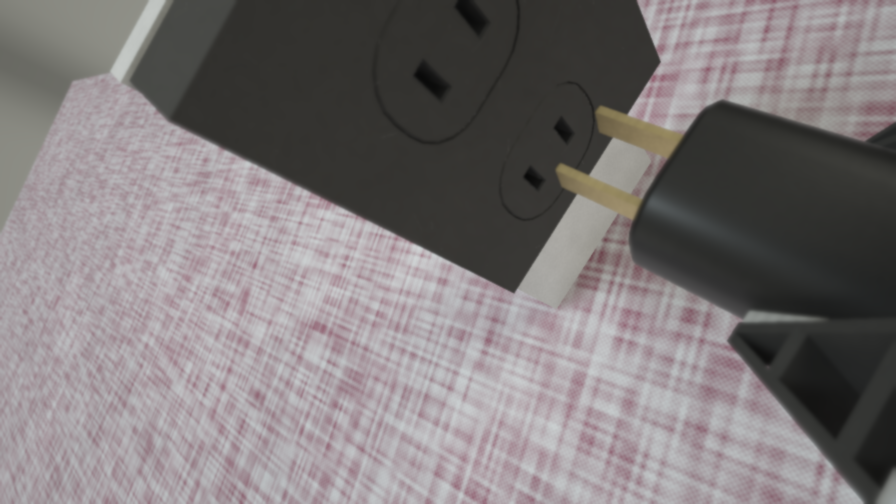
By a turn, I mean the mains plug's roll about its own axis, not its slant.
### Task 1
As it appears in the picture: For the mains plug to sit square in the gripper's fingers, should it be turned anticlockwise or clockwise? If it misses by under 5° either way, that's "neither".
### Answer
clockwise

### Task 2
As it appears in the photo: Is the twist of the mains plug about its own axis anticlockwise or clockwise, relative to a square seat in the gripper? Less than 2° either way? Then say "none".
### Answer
anticlockwise
